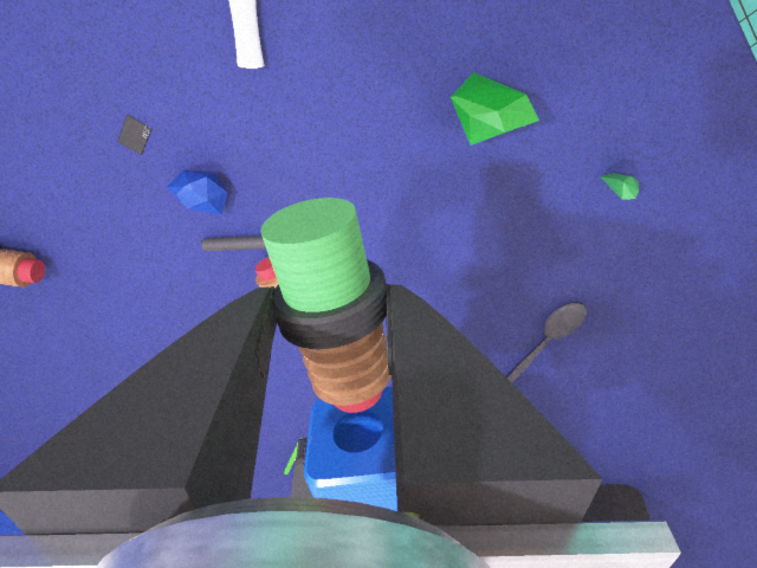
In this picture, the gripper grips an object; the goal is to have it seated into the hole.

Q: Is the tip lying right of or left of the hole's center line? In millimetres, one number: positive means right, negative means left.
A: 4
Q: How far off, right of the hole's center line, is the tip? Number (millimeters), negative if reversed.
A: 4
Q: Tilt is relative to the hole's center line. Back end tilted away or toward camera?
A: away
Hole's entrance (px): (357, 430)
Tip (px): (357, 392)
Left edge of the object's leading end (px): (332, 400)
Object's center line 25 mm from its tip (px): (341, 335)
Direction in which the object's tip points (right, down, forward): [0.17, 0.82, 0.55]
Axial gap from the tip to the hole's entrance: 20 mm
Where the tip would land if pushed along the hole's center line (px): (367, 429)
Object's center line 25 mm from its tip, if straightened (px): (341, 337)
